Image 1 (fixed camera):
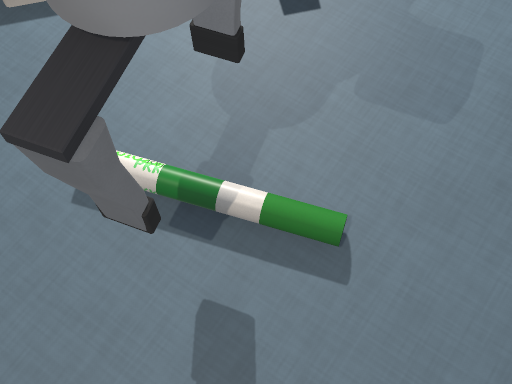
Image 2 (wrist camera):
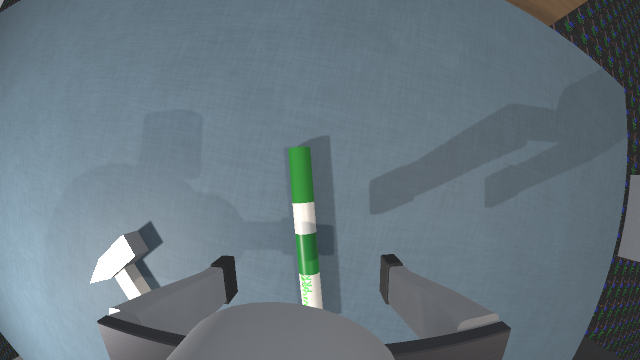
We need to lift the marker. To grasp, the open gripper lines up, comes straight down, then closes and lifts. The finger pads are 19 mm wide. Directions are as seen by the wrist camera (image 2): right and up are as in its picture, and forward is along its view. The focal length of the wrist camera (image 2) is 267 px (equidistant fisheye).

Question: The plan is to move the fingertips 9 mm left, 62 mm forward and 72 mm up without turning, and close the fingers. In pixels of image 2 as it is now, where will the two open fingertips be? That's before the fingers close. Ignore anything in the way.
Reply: (247, 153) and (350, 150)

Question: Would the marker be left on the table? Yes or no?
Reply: No

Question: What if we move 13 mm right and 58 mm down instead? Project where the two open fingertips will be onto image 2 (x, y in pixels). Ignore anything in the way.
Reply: (266, 359) and (393, 356)

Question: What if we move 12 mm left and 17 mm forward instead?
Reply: (226, 264) and (354, 265)
